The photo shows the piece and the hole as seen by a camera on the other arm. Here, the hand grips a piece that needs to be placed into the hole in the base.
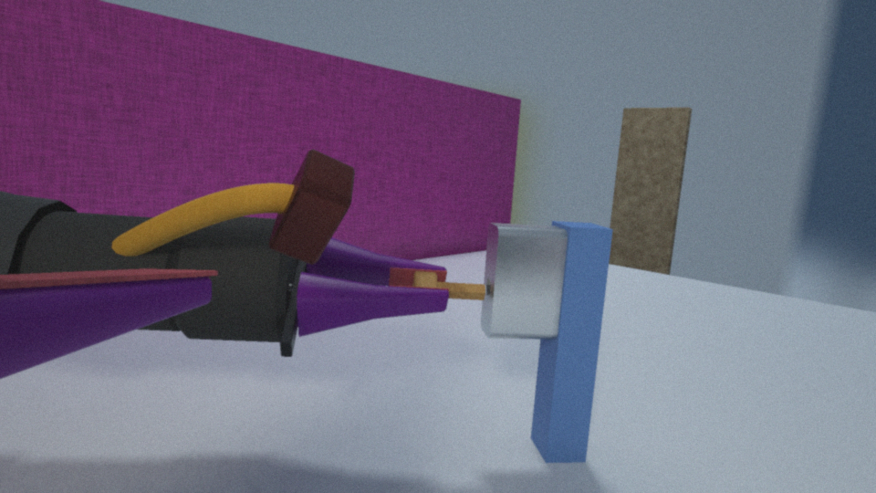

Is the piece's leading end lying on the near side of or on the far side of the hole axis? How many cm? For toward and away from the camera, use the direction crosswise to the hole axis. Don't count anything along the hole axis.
Unclear from this view: probably between 0.30 cm to the near side and 0.80 cm to the far side. A closer look or another angle would help.
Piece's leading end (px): (483, 291)
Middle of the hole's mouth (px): (488, 286)
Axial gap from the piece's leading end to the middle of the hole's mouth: 0.22 cm
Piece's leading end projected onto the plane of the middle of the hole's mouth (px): (487, 292)
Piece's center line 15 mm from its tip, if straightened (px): (460, 291)
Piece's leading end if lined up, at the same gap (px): (484, 286)
